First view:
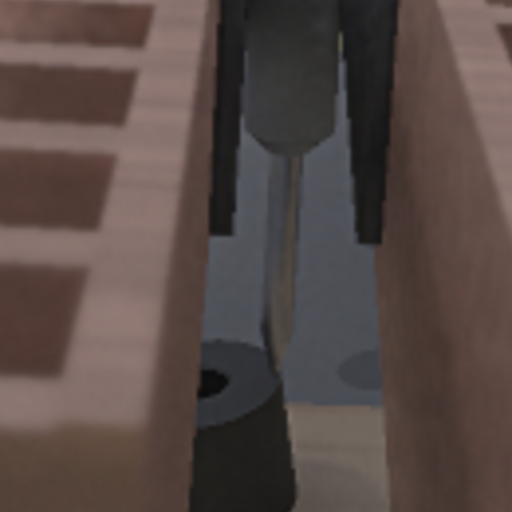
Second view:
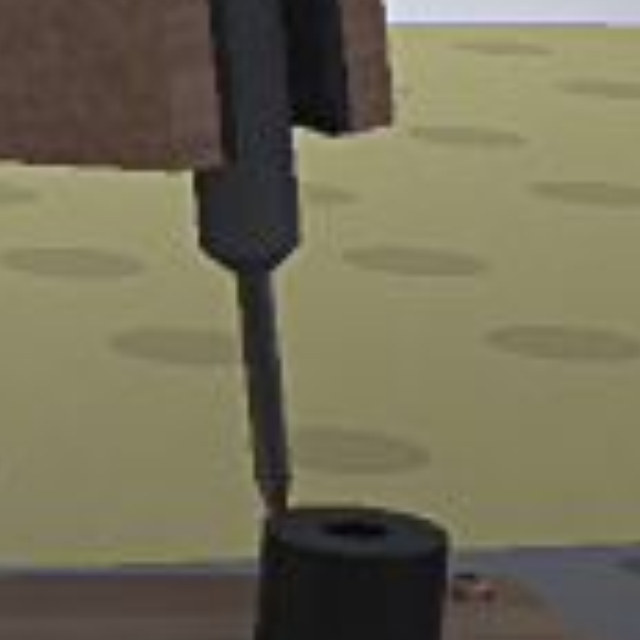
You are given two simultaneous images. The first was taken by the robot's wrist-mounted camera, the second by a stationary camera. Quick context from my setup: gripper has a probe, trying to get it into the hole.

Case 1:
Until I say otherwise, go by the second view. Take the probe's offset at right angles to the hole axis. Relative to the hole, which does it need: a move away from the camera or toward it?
away
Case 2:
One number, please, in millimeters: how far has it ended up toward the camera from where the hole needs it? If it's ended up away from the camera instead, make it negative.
+2.6 mm
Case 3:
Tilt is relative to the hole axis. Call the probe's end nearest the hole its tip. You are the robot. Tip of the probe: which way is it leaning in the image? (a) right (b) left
a
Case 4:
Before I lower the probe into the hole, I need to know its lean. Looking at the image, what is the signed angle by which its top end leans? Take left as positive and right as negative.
8°
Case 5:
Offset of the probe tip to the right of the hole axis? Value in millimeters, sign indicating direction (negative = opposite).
-5.0
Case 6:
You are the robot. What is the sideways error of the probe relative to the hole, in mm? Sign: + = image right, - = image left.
-5.0 mm
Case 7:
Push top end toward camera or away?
away
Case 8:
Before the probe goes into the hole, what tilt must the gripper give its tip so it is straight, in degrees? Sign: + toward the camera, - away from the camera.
+5°
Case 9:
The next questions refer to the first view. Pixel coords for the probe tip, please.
(274, 375)
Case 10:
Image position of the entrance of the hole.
(198, 382)
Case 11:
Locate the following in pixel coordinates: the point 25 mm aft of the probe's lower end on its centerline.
(292, 51)
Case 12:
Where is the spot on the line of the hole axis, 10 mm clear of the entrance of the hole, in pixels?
(179, 257)
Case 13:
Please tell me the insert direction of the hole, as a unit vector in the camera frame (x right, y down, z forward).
[0.13, 0.96, 0.25]
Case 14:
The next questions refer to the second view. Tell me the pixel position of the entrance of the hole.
(355, 529)
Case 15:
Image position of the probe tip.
(278, 530)
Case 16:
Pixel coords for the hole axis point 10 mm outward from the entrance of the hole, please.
(364, 380)
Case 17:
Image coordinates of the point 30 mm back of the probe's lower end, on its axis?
(235, 83)
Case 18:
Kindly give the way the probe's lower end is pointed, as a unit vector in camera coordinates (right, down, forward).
[0.12, 0.97, 0.20]
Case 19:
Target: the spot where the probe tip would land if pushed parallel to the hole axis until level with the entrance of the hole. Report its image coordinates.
(278, 533)
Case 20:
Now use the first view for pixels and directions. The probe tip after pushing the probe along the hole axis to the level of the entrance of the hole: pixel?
(274, 377)
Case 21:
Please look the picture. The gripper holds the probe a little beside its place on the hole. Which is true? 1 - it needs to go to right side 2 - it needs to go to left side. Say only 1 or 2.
2
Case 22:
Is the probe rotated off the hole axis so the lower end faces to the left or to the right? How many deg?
left, 10 degrees
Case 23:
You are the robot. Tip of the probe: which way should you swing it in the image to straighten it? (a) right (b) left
a
